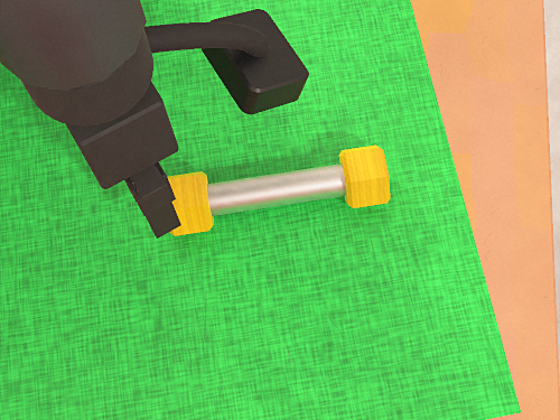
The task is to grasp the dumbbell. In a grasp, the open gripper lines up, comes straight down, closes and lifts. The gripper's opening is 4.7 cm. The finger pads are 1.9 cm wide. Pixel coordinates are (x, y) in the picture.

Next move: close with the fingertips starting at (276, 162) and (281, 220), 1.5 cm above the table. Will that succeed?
Yes
